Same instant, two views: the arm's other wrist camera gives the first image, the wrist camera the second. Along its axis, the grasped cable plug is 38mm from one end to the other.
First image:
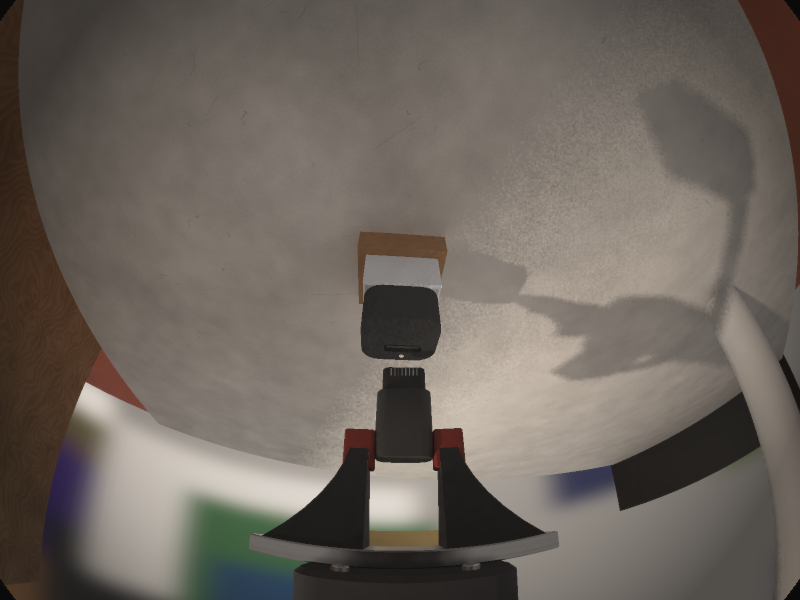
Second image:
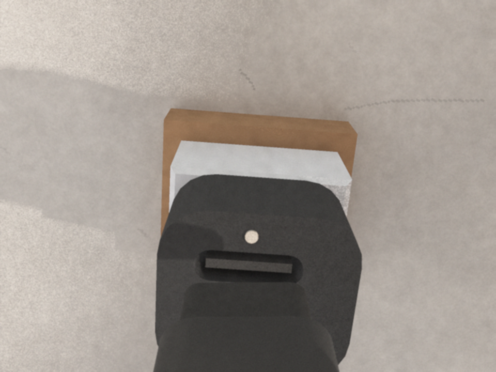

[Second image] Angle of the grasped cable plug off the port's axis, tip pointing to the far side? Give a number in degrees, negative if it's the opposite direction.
-2.4
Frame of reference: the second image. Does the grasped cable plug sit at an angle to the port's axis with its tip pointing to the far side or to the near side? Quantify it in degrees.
near side, 2.4°
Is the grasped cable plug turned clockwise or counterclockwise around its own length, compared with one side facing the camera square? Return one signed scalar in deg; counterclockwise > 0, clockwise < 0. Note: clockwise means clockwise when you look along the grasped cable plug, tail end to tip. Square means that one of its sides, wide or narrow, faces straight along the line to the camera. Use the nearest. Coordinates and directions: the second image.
-0.5
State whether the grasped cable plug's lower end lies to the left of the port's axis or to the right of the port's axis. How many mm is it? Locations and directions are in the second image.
left, 1 mm
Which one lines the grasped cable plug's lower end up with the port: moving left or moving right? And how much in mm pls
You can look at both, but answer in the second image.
right, 1 mm
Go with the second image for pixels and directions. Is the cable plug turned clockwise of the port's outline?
No.
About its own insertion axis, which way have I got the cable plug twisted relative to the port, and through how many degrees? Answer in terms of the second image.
Counterclockwise, through 4.4 degrees.
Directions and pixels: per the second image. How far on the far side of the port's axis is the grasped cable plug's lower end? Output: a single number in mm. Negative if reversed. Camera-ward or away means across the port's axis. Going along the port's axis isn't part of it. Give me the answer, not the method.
-1
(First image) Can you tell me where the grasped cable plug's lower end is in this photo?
(403, 370)
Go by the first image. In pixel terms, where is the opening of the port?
(402, 348)
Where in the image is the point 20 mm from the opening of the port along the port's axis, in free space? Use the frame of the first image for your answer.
(402, 391)
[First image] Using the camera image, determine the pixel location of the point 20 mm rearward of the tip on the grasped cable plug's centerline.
(403, 414)
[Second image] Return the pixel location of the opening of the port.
(248, 268)
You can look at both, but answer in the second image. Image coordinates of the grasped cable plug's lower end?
(245, 297)
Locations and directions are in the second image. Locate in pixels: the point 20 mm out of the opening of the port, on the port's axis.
(249, 346)
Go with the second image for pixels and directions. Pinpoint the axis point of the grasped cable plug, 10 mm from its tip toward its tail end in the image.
(245, 344)
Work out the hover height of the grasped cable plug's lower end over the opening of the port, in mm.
10 mm
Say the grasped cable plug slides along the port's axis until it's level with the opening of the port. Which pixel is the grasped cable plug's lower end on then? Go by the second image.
(245, 262)
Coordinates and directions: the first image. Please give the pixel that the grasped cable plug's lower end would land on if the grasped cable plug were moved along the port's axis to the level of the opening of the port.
(403, 349)
